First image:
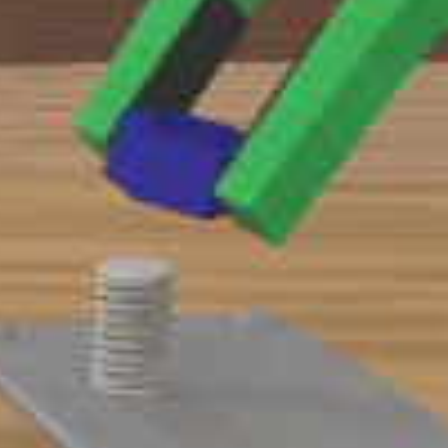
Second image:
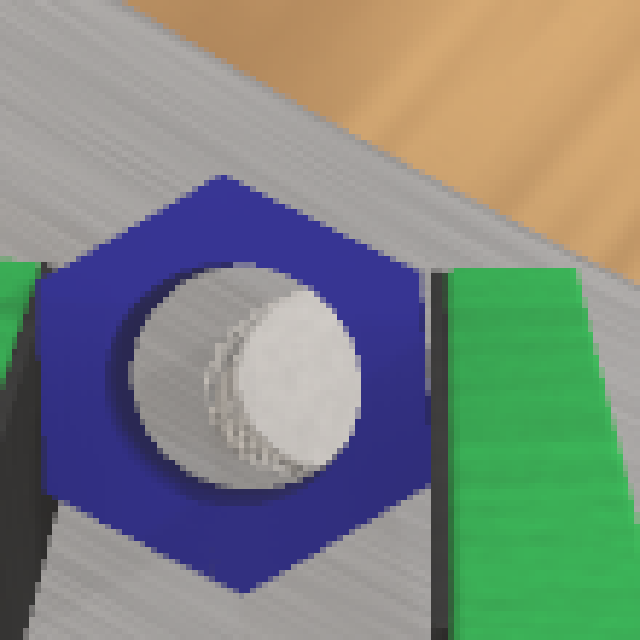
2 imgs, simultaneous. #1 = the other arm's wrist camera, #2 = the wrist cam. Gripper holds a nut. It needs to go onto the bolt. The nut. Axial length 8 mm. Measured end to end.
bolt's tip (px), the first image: [136, 265]
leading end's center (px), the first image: [174, 195]
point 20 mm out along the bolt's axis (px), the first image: [145, 109]
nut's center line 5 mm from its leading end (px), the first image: [185, 157]
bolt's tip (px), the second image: [330, 379]
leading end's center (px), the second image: [249, 377]
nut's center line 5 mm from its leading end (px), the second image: [239, 381]
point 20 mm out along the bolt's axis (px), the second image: [398, 356]
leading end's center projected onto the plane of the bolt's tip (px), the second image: [227, 386]
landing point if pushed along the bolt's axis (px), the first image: [169, 273]
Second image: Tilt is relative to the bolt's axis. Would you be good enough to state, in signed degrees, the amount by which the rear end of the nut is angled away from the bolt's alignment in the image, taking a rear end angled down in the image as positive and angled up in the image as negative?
+5°
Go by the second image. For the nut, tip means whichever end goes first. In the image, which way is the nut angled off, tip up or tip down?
Tip up
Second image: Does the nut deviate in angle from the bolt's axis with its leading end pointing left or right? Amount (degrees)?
right, 11°
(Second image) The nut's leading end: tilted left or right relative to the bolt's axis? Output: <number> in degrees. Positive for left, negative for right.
-11
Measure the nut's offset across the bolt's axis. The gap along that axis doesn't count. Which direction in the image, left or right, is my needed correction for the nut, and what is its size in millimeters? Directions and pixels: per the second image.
Right, 5.1 mm
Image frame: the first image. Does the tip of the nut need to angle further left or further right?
Further right
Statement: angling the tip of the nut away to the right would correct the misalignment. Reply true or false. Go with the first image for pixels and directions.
true
